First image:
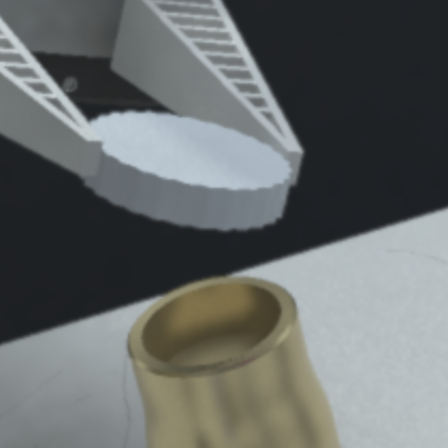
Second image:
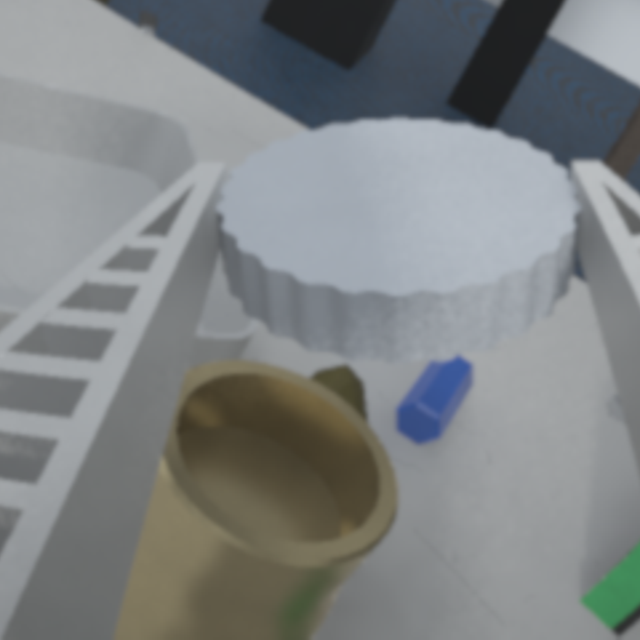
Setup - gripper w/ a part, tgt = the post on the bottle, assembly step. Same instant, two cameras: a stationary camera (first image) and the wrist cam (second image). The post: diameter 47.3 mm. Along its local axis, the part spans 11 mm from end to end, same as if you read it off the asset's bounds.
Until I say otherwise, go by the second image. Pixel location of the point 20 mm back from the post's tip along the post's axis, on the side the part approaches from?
(328, 381)

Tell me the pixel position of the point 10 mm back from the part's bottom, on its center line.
(398, 197)

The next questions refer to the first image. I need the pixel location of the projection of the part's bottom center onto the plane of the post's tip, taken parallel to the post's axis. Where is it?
(218, 330)

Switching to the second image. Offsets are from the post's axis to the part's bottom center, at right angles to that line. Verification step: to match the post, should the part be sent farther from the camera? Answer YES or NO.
NO

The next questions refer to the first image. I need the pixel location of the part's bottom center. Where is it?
(181, 188)

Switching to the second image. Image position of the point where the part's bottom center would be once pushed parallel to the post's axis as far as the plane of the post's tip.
(284, 434)

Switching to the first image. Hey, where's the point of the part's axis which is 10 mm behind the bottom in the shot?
(189, 153)

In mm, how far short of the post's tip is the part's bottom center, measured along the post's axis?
45.5 mm

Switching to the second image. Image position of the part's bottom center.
(398, 253)

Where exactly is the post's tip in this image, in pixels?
(281, 452)

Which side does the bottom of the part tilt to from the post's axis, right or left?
Right

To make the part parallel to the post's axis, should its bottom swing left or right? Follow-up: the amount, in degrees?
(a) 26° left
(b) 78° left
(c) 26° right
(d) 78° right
a

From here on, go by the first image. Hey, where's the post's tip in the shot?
(211, 323)
